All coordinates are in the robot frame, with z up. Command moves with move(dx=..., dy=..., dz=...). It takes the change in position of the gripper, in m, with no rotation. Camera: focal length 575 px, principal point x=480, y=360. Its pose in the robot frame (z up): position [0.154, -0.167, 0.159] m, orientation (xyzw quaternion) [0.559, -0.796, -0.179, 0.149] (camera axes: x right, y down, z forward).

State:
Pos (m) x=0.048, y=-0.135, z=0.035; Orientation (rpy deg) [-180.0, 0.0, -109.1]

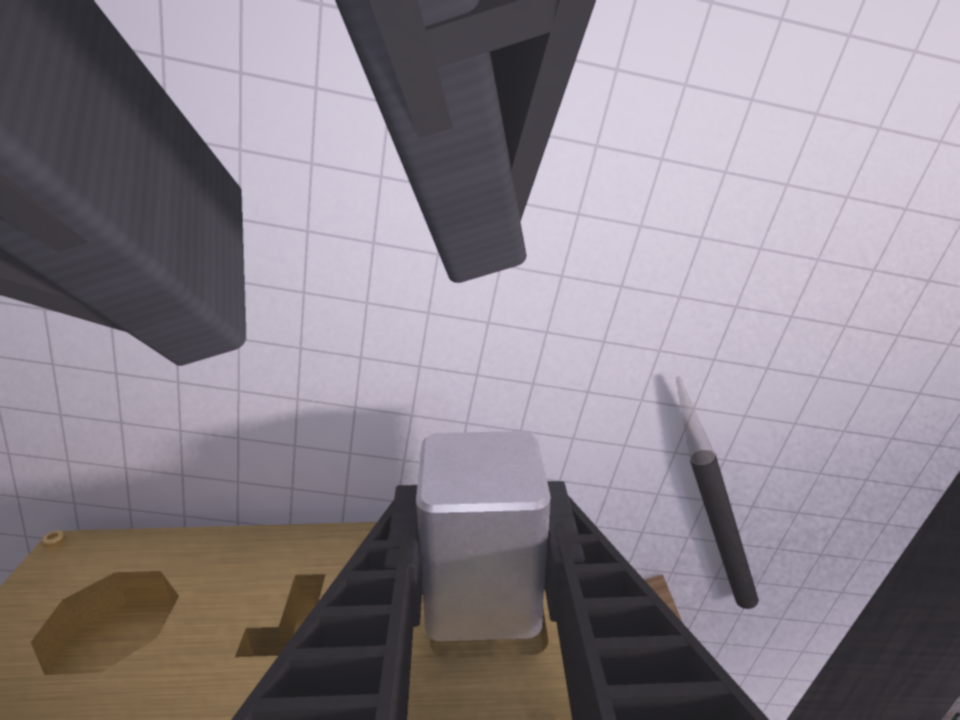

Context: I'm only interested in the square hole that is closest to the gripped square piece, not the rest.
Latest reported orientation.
[-180.0, 0.0, -109.1]
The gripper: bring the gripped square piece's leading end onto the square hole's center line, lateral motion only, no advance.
move(dx=0.000, dy=-0.001, dz=0.001)
